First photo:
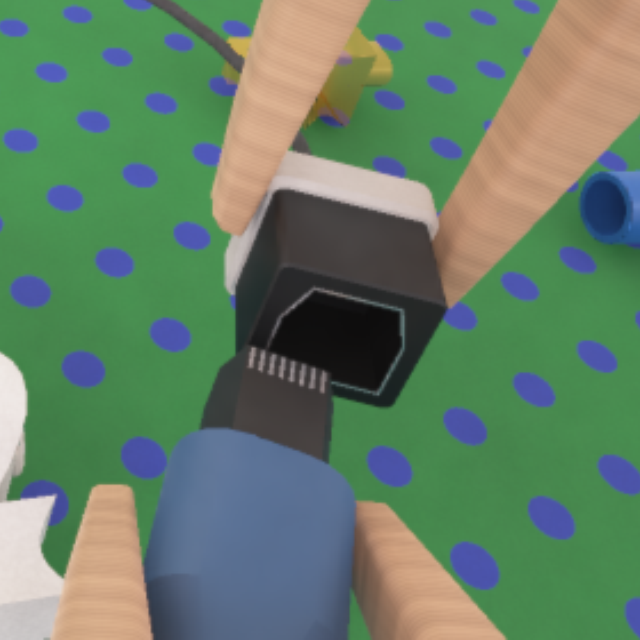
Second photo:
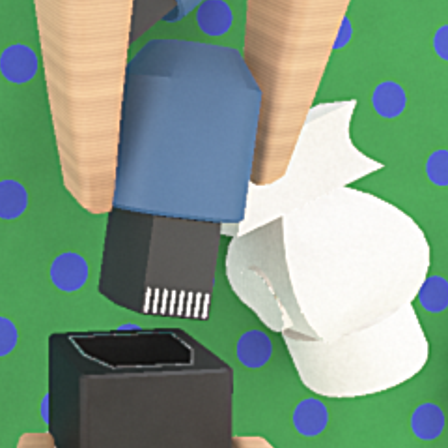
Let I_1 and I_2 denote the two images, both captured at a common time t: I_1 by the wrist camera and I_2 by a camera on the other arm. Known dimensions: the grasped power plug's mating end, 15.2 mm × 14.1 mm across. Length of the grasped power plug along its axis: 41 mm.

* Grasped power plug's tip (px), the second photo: [157, 306]
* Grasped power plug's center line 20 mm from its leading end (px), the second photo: [174, 180]
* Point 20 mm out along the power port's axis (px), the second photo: [136, 213]
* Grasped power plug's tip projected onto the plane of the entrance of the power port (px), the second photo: [157, 331]
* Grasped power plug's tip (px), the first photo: [273, 392]

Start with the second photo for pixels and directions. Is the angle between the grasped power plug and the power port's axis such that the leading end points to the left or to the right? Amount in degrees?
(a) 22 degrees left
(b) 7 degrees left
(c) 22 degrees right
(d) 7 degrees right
b
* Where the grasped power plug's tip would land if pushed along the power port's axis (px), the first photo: [272, 370]

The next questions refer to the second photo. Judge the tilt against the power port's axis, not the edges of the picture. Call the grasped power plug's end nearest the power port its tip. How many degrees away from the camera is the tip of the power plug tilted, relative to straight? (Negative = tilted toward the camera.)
-4°

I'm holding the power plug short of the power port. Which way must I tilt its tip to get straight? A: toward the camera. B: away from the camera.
B
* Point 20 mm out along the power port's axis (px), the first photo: [352, 466]

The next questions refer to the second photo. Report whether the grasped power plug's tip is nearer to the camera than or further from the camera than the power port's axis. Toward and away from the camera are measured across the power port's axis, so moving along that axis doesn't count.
Further

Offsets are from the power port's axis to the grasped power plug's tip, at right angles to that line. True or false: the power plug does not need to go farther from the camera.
True
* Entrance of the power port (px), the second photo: [135, 349]
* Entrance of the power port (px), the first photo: [337, 340]
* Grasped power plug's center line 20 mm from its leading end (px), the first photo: [254, 519]

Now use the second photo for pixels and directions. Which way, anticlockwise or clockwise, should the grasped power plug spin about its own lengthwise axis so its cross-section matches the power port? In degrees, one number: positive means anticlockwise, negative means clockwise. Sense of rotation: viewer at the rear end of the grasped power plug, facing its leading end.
-1
